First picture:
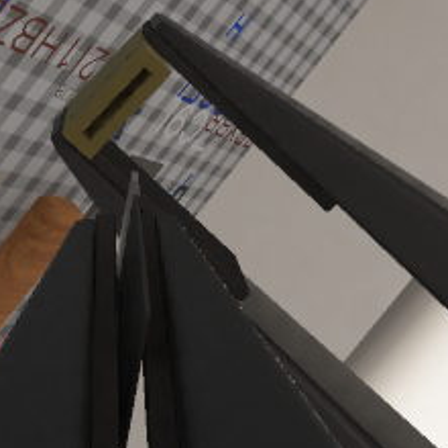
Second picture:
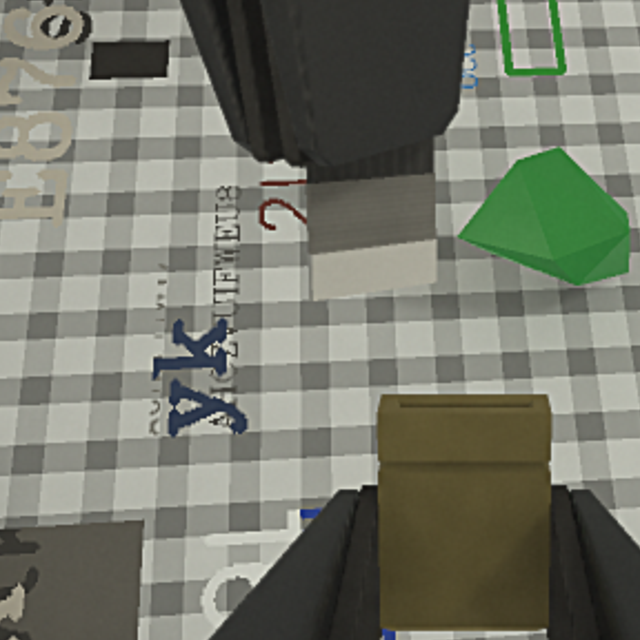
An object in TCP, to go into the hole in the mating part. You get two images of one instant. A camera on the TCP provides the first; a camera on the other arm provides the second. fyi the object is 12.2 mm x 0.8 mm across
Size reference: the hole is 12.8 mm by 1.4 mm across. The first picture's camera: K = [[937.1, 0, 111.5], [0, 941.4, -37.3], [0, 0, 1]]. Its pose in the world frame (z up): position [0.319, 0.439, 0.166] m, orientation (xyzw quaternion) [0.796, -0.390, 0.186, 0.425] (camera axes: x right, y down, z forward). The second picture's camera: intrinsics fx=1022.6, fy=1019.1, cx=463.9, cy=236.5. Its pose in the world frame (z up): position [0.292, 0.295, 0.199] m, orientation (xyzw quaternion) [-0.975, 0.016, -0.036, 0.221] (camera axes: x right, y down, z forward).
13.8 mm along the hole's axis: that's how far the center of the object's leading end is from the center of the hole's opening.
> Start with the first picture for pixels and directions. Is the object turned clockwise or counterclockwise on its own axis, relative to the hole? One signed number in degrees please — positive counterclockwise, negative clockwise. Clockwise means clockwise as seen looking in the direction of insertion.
33

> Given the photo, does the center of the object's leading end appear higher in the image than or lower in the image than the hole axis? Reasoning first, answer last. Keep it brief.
Tip at (126, 218), hole at (116, 103)
Gap along the axis ≈ 13.8 mm
Pushed straight in, it lands at (124, 187)
Its miss has a component of 83.7 px down in the image
Scale that way ≈ 7.03 px/mm
Offset = 83.7 / 7.03 = 11.9 mm
Answer: Lower

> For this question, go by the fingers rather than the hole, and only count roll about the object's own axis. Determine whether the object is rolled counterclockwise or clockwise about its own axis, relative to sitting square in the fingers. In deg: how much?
Clockwise, 12°
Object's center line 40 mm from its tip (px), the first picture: (134, 370)
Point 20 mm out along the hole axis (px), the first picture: (117, 136)
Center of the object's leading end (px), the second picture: (374, 290)
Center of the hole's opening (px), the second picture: (464, 403)
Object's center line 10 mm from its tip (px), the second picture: (373, 178)
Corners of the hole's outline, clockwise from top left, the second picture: (400, 401), (528, 401), (529, 406), (399, 406)
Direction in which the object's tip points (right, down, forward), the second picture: [0.00, 0.98, 0.19]
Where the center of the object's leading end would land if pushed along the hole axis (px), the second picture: (377, 438)

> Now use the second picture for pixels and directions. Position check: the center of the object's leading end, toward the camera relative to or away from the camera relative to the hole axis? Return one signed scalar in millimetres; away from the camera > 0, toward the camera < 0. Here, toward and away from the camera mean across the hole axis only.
-8.7

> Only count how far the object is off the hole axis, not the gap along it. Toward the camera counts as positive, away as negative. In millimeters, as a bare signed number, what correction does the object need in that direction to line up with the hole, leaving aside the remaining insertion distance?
-8.7
